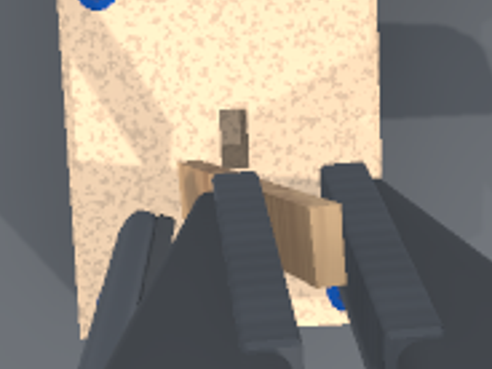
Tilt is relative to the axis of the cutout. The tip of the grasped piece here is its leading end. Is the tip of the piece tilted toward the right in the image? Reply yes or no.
no
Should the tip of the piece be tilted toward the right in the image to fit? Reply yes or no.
yes
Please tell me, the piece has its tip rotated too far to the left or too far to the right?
Too far to the left.
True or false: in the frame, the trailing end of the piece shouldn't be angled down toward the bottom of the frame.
False
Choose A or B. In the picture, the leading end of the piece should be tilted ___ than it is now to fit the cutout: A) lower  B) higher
B
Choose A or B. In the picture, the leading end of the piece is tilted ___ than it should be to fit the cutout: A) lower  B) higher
A
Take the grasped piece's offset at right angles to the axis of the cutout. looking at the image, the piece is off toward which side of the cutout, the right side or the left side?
the left side
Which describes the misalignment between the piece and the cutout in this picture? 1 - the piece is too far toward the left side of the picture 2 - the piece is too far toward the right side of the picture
1
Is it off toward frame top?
No
